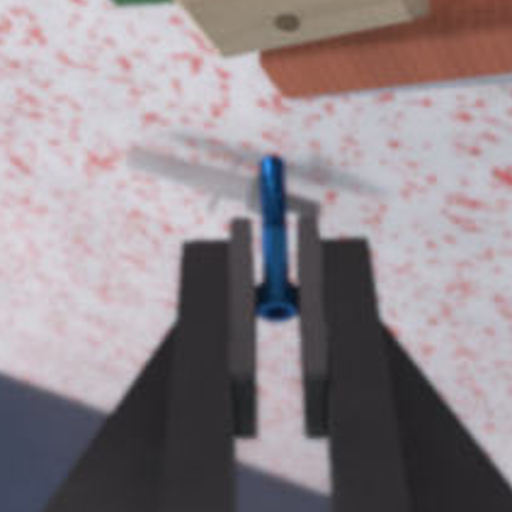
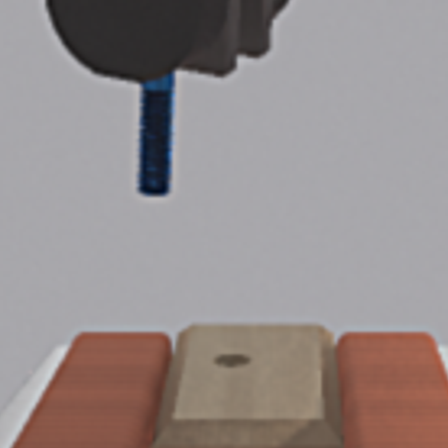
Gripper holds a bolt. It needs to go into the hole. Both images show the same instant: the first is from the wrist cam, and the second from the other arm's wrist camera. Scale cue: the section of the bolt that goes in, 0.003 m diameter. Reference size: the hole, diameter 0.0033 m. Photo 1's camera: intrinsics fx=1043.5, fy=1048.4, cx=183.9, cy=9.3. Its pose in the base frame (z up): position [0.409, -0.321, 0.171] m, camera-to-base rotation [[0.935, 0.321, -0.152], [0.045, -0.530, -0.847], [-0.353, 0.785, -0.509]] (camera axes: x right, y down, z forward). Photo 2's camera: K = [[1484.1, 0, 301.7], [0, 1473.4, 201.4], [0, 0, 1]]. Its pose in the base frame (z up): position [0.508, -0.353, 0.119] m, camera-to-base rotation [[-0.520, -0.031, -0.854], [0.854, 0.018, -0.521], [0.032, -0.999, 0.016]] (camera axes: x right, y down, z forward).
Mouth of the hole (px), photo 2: (231, 360)
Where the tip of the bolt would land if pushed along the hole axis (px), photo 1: (280, 61)
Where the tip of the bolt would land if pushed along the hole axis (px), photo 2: (157, 345)
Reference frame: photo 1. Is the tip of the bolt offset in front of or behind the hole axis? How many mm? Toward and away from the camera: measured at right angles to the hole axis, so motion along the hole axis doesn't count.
Behind, 8 mm
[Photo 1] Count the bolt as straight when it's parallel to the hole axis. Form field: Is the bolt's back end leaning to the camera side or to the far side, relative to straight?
The back end leans 7° to the camera side.
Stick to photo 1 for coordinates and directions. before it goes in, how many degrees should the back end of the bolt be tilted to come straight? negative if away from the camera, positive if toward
-7°
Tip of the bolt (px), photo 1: (272, 161)
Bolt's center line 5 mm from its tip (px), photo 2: (155, 136)
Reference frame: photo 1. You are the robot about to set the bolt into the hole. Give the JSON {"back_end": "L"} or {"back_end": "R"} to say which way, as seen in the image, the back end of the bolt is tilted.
{"back_end": "R"}
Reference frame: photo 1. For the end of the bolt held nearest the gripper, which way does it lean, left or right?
right
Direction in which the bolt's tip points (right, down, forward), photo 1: [0.03, -0.70, 0.71]
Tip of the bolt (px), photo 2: (154, 191)
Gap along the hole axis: 14 mm
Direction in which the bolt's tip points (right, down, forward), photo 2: [-0.07, 0.93, 0.36]
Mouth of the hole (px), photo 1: (287, 23)
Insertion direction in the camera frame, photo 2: [0.00, 0.97, 0.23]
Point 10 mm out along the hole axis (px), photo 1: (281, 94)
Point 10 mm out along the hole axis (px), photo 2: (230, 247)
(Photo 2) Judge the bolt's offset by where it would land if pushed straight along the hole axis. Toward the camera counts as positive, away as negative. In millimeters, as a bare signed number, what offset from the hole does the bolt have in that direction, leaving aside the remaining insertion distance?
-4
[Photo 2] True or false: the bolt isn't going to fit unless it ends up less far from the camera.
True
